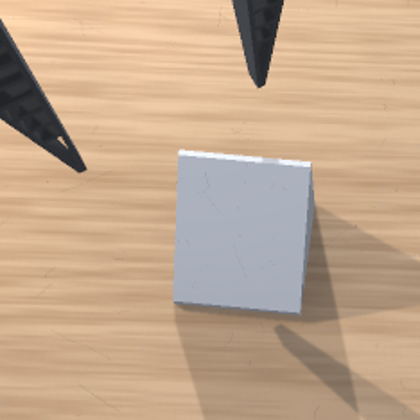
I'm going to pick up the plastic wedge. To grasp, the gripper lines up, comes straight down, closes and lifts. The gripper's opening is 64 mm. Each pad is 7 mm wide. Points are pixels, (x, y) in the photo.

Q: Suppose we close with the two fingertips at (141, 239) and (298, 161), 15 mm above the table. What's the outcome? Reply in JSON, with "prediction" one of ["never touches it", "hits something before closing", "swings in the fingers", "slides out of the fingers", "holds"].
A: {"prediction": "slides out of the fingers"}
